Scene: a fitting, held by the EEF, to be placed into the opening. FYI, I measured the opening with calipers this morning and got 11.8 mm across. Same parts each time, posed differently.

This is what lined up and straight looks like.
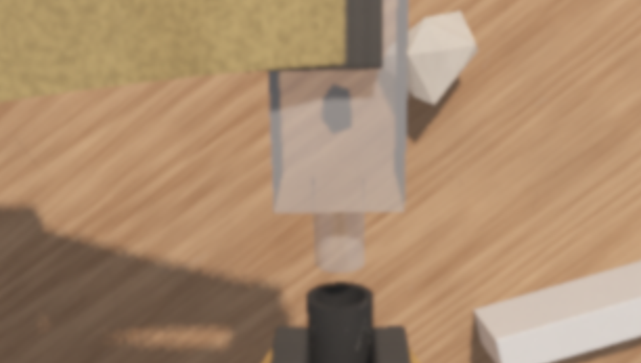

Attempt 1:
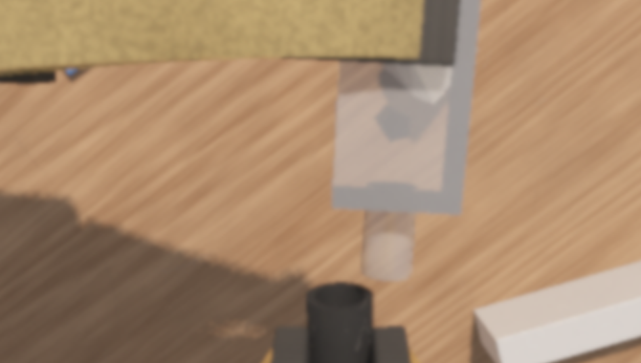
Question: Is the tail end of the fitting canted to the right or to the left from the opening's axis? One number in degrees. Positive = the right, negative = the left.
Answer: 4
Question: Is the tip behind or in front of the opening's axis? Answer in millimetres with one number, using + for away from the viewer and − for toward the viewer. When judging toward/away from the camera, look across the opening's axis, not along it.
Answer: -0.2
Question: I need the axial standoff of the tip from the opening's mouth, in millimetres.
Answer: 5.4

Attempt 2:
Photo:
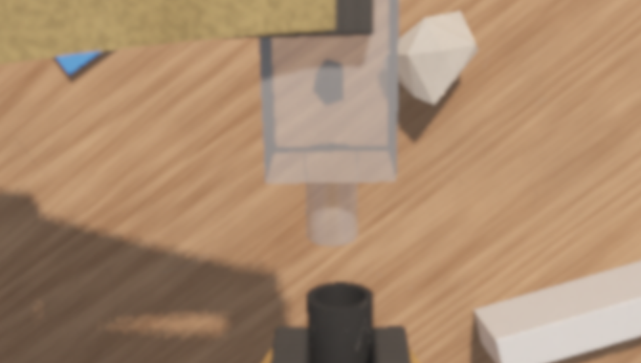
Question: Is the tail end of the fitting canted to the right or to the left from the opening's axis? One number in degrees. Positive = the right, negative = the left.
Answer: 0
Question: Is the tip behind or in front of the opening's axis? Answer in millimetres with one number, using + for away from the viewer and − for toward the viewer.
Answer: 1.7
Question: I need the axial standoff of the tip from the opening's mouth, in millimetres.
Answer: 13.6

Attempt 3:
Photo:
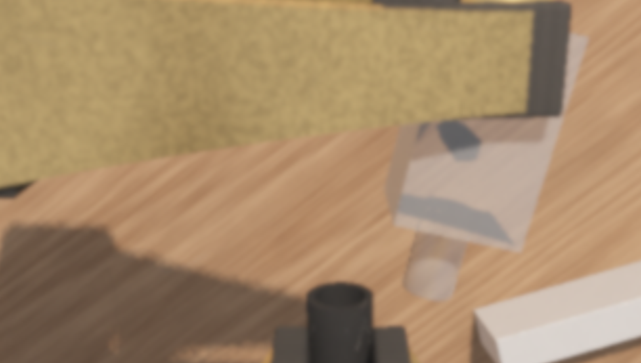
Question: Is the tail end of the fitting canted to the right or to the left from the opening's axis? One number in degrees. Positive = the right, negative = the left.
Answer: 13
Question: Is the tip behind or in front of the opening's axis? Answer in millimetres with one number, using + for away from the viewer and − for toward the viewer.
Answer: -1.5
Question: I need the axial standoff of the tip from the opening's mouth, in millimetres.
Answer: 2.3

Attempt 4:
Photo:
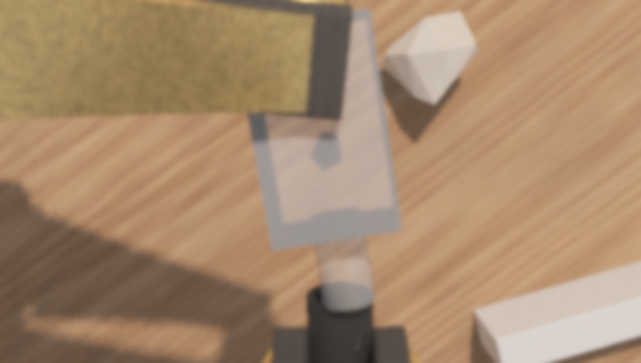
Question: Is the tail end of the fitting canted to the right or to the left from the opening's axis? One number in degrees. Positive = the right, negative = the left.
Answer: -8
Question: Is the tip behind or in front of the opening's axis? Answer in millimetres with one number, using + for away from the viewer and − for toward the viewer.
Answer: -6.5
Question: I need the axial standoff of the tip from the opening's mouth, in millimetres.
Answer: 1.3

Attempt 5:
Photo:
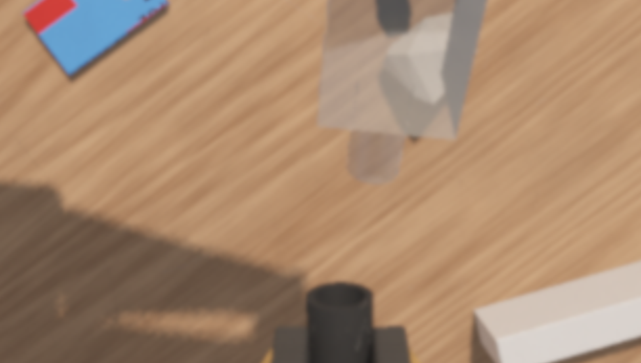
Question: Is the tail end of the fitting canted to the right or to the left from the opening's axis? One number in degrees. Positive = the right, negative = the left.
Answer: 7
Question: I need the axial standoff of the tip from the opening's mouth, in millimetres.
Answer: 29.5

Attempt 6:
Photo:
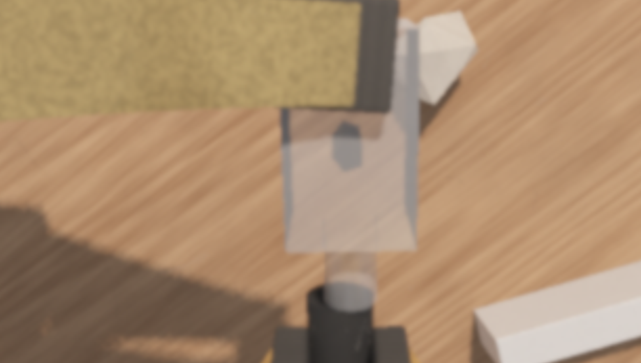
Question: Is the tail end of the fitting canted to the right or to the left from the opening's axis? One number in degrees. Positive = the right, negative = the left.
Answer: 0
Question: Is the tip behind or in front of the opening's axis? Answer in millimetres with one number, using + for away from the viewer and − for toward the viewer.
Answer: -3.6
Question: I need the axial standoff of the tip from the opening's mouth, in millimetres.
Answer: 0.3

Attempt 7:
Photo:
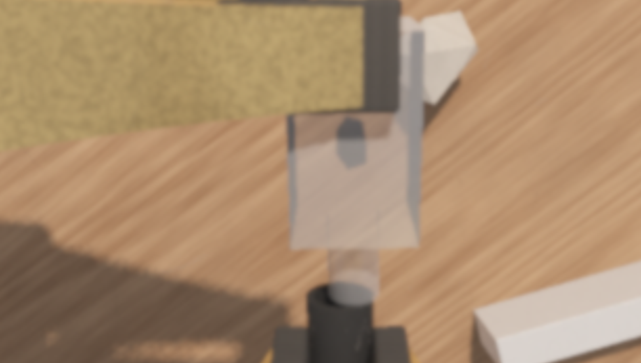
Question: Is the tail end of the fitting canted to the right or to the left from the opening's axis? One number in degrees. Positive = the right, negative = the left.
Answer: 0
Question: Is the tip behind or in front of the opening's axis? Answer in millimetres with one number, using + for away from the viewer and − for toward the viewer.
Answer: 0.0
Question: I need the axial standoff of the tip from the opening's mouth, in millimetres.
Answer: 0.2
